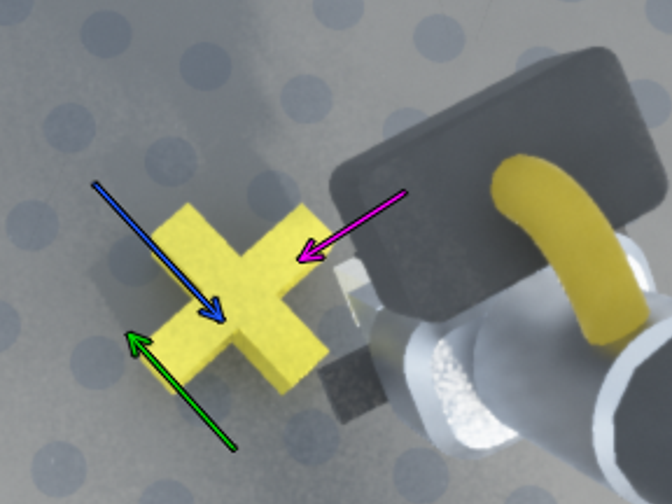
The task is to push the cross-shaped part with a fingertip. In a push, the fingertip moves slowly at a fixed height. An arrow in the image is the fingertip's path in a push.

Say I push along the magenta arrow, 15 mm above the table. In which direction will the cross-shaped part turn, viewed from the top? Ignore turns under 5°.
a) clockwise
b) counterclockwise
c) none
c

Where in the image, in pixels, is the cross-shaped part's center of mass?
(236, 300)

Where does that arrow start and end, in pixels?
From (404, 192) to (301, 259)
